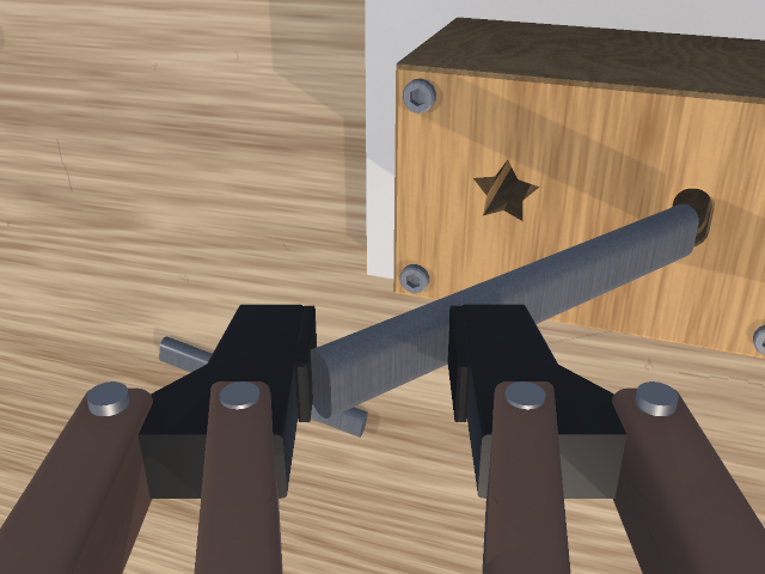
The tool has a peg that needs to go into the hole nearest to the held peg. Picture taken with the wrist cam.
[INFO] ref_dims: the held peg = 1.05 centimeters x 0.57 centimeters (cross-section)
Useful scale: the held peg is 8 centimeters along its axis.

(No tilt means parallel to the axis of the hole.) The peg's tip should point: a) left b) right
a
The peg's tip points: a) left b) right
b
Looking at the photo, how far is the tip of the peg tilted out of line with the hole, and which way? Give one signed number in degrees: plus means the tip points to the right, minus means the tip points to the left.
34°
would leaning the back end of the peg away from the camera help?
yes
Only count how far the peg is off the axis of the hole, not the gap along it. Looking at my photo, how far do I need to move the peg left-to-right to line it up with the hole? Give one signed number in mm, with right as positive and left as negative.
+1 mm
